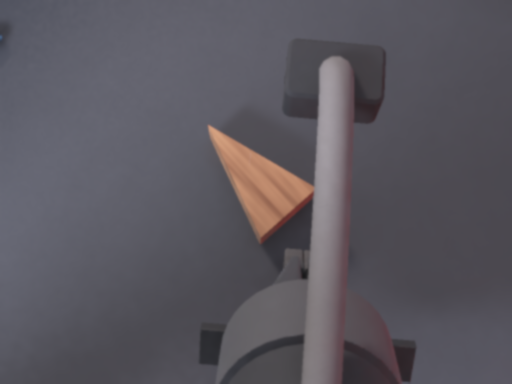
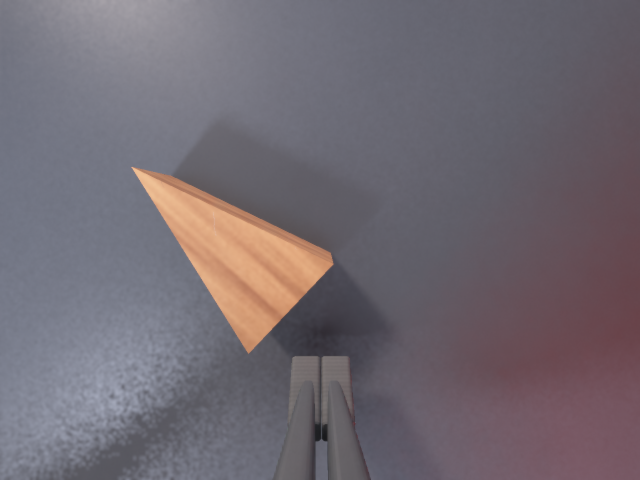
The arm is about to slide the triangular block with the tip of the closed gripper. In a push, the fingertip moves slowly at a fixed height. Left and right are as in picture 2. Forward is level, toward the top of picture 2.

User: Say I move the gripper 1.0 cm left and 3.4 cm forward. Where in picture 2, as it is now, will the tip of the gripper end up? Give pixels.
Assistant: (294, 277)

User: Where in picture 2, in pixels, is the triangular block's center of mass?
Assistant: (248, 257)

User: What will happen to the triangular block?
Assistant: It slides, and turns counterclockwise by about 10° (seen from above).
